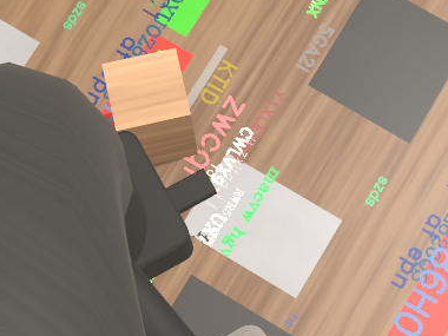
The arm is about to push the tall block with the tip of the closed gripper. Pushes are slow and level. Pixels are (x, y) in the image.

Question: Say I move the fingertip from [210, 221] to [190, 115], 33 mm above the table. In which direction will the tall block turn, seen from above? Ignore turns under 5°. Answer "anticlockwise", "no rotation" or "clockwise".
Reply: anticlockwise
